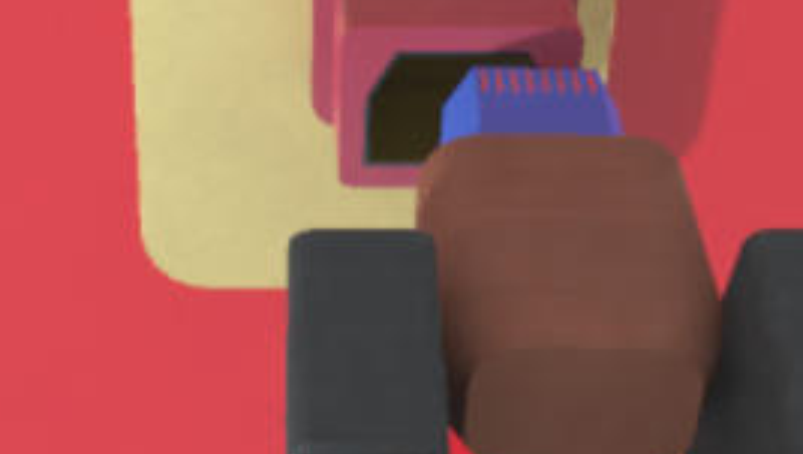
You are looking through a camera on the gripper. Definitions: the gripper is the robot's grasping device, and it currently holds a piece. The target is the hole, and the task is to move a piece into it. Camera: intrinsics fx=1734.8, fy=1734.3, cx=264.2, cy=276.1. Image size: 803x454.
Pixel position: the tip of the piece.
(529, 116)
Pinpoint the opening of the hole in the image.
(458, 109)
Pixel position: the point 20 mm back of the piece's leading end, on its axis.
(554, 257)
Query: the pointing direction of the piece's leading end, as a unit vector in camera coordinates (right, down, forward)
[0.03, -0.60, 0.80]
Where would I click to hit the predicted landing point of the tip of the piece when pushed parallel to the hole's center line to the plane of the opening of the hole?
(526, 107)
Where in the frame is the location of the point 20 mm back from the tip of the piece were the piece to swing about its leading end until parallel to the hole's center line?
(563, 242)
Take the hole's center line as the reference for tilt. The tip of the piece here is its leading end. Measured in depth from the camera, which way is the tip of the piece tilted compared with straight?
Toward the camera
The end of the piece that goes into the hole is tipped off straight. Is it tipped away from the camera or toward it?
toward
